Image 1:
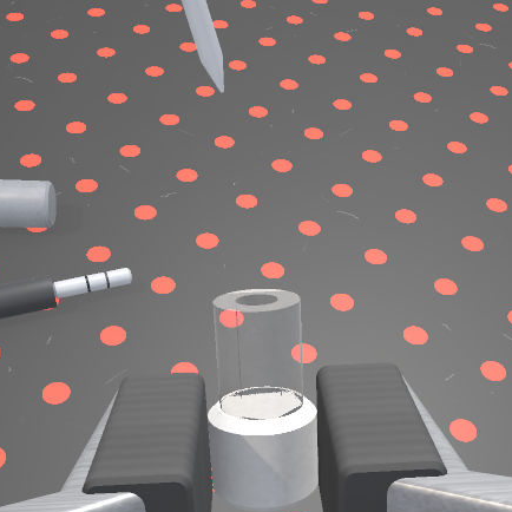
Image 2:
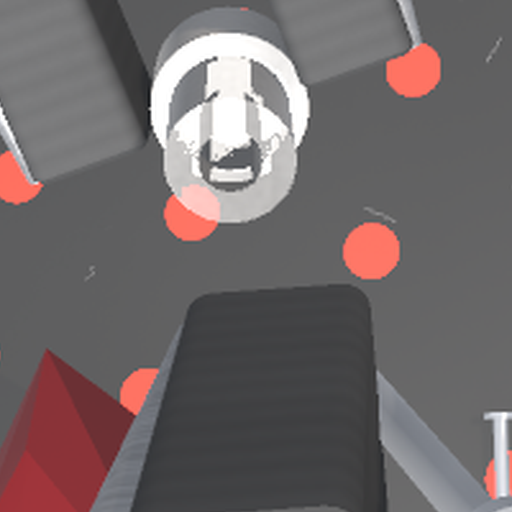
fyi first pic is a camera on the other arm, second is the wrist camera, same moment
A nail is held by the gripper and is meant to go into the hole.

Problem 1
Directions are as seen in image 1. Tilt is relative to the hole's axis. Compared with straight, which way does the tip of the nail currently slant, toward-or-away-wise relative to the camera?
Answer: Toward the camera
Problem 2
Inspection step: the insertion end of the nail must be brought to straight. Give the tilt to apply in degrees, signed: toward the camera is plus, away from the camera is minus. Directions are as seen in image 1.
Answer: -5.1°
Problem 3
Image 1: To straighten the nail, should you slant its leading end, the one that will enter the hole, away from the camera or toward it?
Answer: away
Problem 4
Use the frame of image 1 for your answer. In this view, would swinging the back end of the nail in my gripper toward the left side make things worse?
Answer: Yes
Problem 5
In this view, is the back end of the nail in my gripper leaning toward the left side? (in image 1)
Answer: Yes
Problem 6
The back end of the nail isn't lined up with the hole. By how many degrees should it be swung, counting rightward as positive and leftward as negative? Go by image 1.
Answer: +14.9°
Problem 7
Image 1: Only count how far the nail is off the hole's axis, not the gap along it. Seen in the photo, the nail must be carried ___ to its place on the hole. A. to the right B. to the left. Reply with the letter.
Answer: A
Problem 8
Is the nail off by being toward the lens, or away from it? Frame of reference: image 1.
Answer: Away from the lens, 2.7 mm.
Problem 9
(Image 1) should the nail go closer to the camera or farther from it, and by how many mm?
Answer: closer to the camera, 2.7 mm
